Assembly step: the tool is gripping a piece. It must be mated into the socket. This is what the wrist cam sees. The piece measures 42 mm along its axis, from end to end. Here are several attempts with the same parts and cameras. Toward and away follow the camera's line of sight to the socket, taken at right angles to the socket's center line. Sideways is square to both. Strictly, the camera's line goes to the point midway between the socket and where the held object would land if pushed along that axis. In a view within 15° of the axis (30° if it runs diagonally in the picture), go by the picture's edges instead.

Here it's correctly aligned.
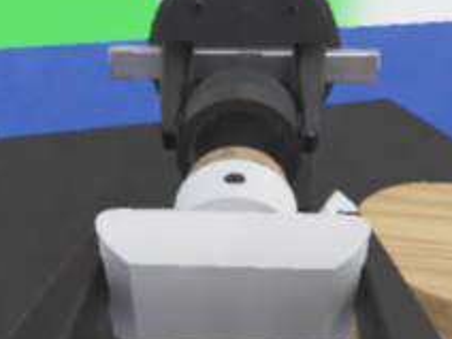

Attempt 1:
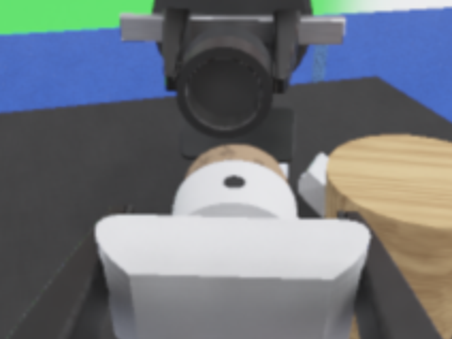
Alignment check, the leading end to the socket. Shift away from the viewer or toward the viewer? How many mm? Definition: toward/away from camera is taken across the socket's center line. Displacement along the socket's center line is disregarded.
Away, 4.7 mm
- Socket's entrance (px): (224, 95)
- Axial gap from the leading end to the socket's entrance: 66.9 mm

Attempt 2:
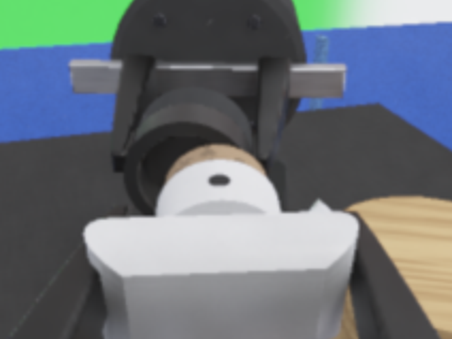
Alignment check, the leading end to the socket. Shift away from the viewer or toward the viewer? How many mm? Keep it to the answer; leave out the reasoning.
Away, 4.9 mm
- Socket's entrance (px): (187, 180)
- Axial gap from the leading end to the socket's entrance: 9.1 mm

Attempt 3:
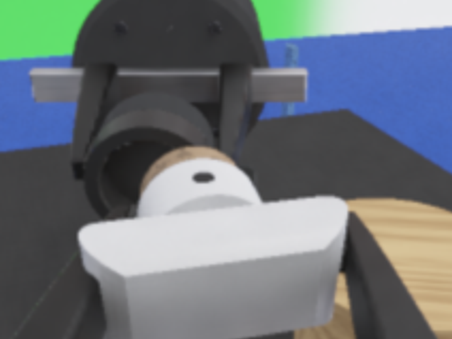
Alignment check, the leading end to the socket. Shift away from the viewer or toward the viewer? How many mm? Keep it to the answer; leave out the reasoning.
Away, 5.8 mm
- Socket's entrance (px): (149, 186)
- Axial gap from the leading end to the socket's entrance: 8.4 mm

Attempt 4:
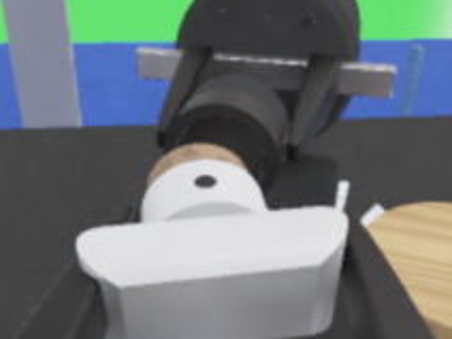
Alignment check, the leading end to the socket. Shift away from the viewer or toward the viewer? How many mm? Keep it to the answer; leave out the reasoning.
Away, 5.1 mm
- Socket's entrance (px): (220, 159)
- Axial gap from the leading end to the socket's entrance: 24.9 mm

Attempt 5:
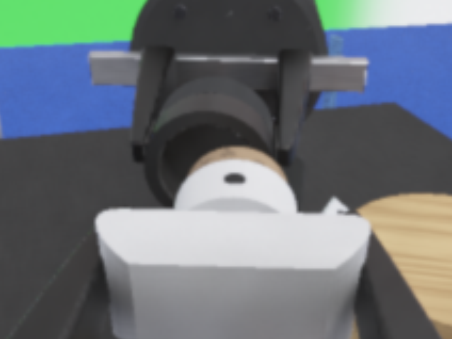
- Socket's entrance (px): (208, 171)
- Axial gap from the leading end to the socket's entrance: 8.8 mm

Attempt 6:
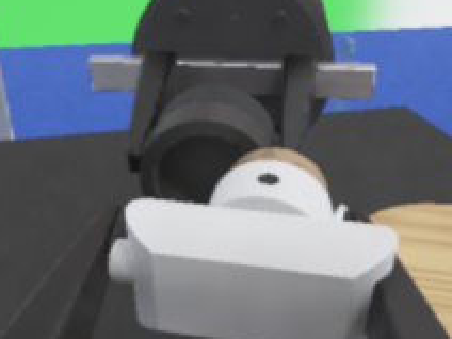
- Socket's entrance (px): (206, 183)
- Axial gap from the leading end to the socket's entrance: 1.8 mm

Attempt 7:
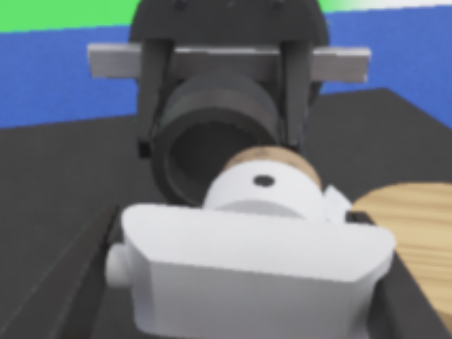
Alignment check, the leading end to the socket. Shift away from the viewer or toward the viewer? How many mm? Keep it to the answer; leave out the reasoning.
Toward, 0.5 mm
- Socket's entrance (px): (216, 167)
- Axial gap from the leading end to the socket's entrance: 8.8 mm
